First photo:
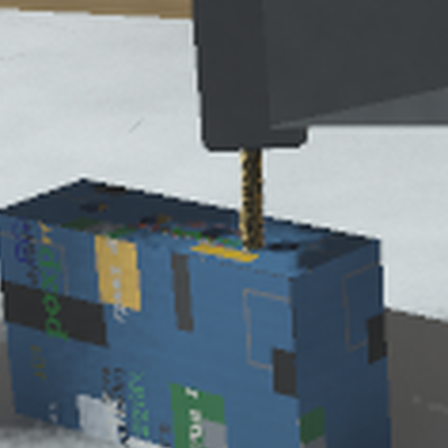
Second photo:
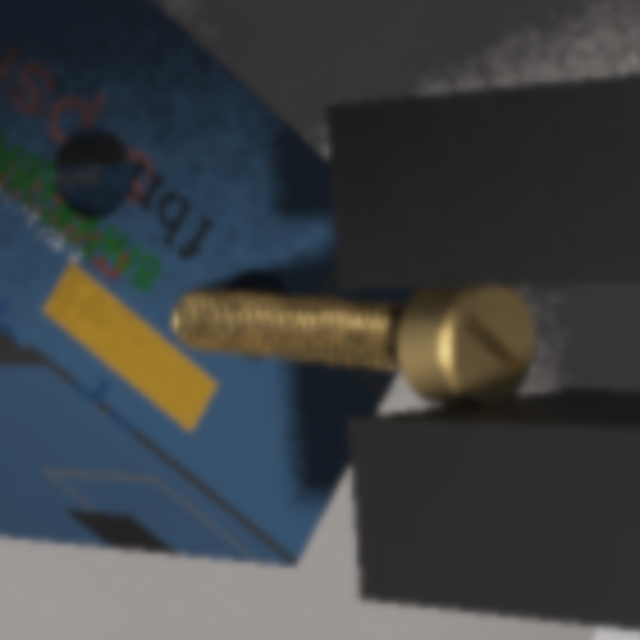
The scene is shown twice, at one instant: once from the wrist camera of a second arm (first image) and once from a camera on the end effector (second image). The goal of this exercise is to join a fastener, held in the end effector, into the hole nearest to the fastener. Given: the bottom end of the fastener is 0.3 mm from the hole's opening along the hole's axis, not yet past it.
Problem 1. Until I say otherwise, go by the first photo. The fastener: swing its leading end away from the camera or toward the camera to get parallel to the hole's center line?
toward

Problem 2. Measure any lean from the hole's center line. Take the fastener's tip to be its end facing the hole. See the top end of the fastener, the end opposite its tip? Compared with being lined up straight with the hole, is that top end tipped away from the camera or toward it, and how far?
Toward the camera, 4 degrees.

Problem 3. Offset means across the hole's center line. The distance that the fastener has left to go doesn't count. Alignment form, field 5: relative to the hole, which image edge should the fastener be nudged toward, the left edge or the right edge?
Right edge

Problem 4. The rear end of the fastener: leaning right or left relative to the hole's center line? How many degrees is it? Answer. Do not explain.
3° right

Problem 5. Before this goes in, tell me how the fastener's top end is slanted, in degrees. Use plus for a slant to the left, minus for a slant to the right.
-3°
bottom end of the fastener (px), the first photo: [253, 246]
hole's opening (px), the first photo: [283, 247]
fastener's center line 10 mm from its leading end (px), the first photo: [251, 173]
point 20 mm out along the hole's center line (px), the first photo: [273, 96]
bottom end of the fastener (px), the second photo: [195, 319]
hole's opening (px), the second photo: [256, 313]
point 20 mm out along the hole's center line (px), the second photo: [528, 310]
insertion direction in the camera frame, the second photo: [-0.58, -0.01, 0.82]
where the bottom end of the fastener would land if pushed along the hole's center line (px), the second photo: [191, 319]
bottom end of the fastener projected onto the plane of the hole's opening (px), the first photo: [253, 248]

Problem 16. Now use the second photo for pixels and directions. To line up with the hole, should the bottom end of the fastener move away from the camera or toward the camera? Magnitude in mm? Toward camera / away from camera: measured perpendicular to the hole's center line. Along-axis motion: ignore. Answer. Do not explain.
4 mm away

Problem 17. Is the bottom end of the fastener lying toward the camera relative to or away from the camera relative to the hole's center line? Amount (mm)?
4 mm toward
